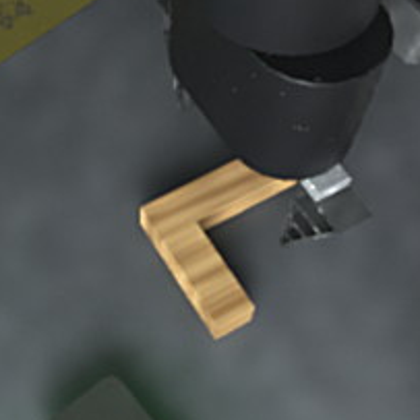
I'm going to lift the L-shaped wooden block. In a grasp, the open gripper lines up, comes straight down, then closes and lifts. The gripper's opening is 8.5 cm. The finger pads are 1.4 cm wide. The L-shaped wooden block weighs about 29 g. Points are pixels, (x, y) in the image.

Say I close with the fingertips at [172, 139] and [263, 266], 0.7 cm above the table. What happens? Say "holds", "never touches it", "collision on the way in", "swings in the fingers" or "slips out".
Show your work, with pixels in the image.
Way in: clear.
The fingers overlap it by 0.9 cm from their tips.
Width at the pads: 1.9 cm
Once gripped, the pads press on it head-on.
Weight: about 29 g
Center of mass: [227, 215], 1.1 cm horizontally from the middle of where it's gripped
The pads can hold that.
Answer: holds
